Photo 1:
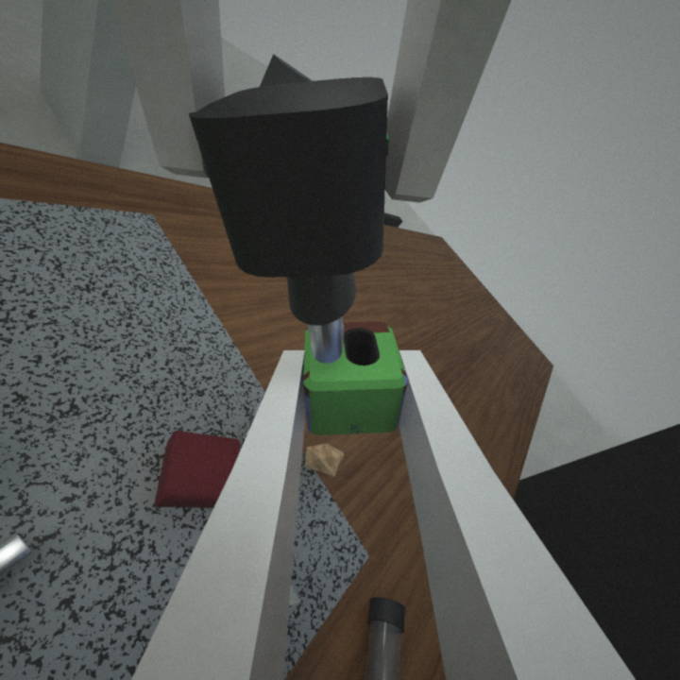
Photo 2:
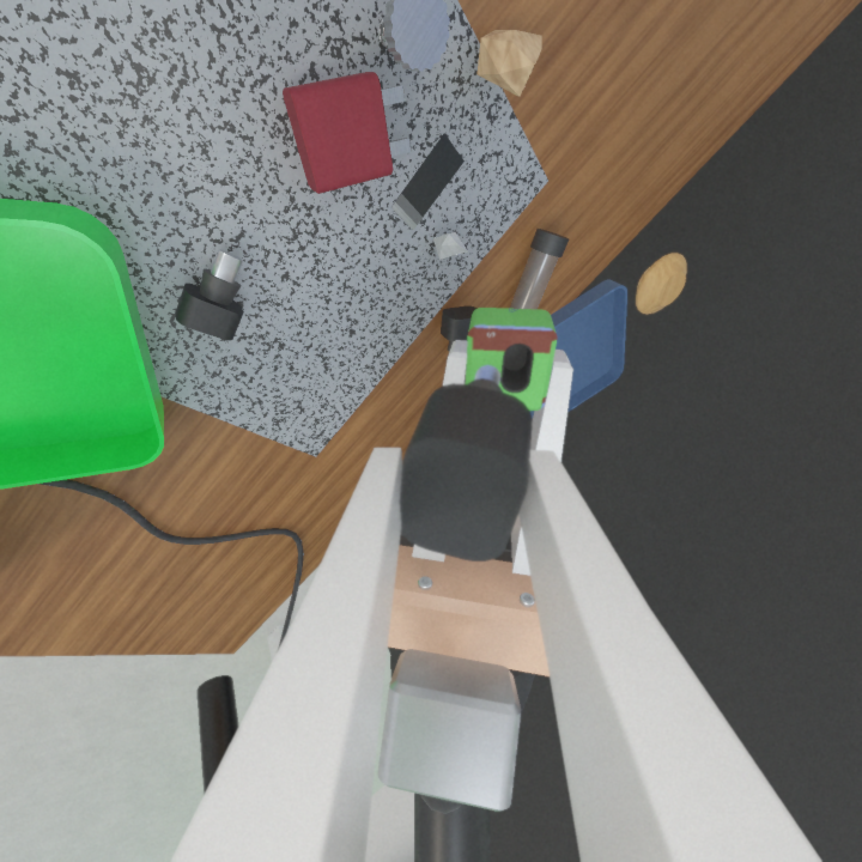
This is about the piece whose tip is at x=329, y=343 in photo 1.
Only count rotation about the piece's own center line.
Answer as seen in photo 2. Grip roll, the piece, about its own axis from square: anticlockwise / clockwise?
Clockwise

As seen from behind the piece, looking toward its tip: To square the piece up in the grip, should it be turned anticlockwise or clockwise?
Anticlockwise

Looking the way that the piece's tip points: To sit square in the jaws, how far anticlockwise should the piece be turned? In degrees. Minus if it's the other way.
6
